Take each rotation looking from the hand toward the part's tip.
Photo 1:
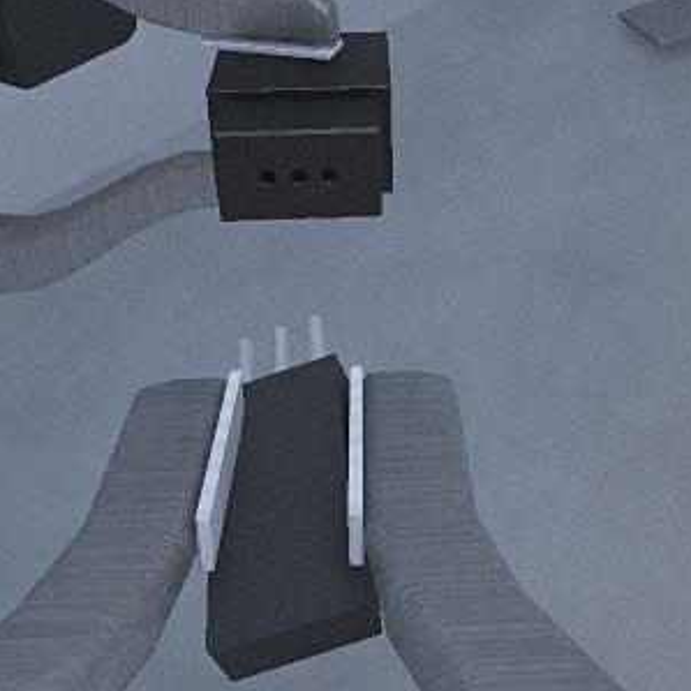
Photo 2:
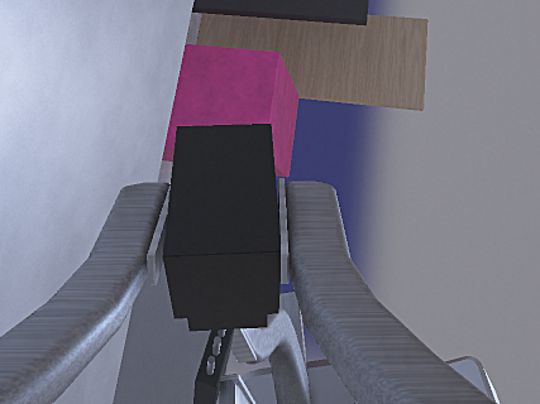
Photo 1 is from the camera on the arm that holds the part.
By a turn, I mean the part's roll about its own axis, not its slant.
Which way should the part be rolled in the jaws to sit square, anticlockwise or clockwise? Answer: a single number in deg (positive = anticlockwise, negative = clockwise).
-17
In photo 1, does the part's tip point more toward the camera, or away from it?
away
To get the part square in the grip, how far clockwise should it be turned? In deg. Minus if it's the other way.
17
